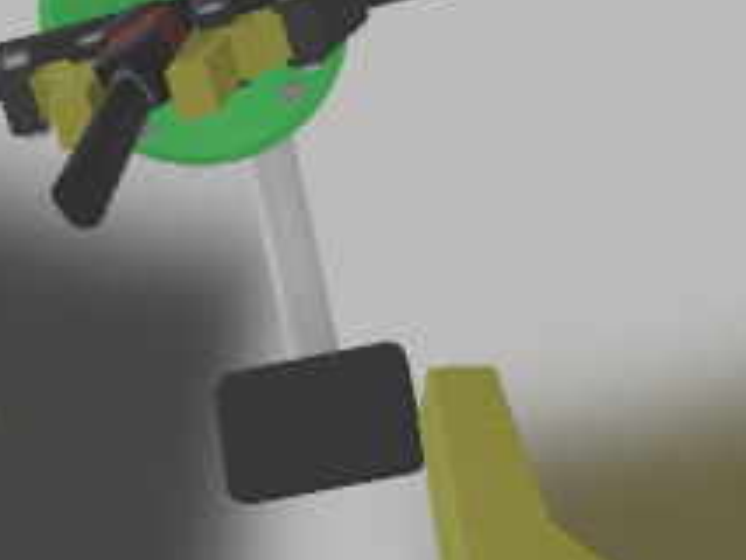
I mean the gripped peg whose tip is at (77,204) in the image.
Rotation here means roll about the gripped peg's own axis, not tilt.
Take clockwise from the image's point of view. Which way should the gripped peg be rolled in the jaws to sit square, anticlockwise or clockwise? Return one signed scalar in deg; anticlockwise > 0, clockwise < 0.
-17

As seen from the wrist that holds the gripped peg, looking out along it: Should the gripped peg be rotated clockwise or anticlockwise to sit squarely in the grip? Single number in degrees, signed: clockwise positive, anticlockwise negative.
-17

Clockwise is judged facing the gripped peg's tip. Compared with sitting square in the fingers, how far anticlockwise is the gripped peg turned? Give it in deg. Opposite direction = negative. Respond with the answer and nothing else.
17
